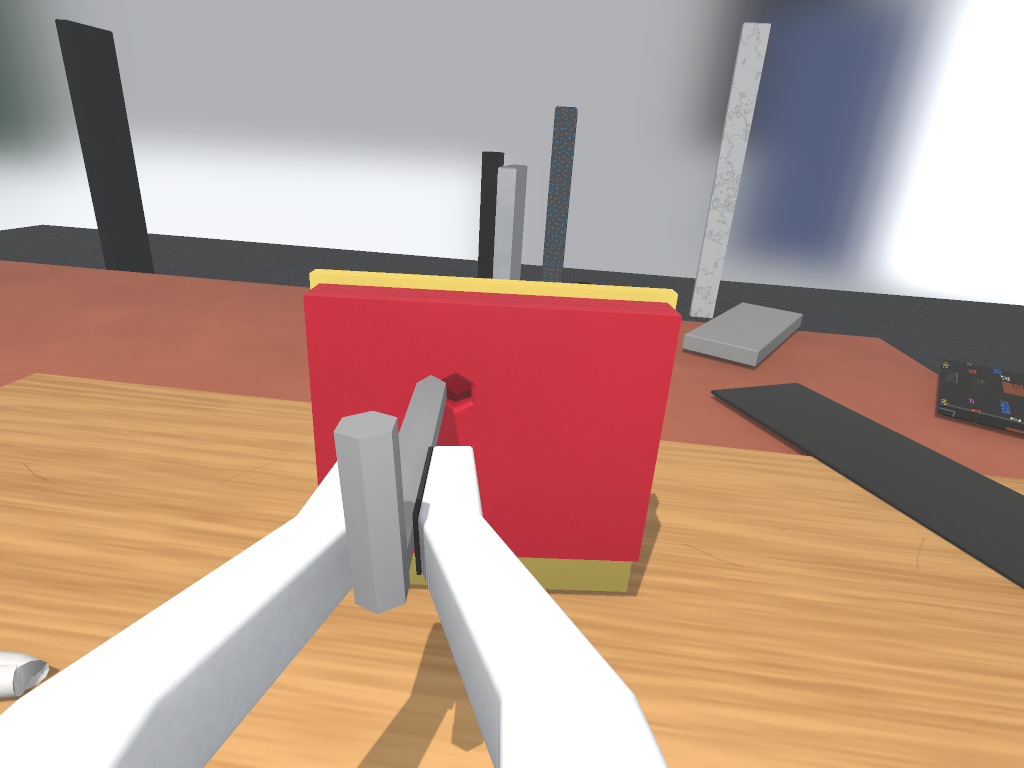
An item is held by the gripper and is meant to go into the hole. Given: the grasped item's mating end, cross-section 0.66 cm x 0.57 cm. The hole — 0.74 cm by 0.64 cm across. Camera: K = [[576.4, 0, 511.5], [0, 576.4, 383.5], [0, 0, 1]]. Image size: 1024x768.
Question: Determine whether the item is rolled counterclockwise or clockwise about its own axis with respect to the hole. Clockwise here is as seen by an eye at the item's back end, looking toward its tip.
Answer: Counterclockwise
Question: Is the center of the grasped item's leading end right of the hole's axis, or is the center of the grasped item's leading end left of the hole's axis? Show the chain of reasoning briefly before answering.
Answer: Tip at (432, 389), hole at (455, 393)
Gap along the axis ≈ 2.8 mm
Pushed straight in, it lands at (433, 384)
Its miss has a component of 23.3 px left
Scale that way ≈ 4.94 px/mm
Offset = 23.3 / 4.94 = 4.7 mm
Answer: Left
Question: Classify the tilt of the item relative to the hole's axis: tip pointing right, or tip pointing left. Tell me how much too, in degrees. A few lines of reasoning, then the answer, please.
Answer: Tip at (432, 389)
50 mm back along its center line: (385, 554)
If it were straight, that would be at (385, 554)
The difference has a component of 0.0 px right
At about 8.56 px/mm, that's 0.0 / 8.56 = 0.0 mm
Its back end leans asin(0.0 / 50) = 0° that way
Answer: 0°
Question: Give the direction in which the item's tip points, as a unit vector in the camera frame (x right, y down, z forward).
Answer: [-0.02, -0.38, 0.92]
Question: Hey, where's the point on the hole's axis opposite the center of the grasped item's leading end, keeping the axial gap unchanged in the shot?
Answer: (454, 398)
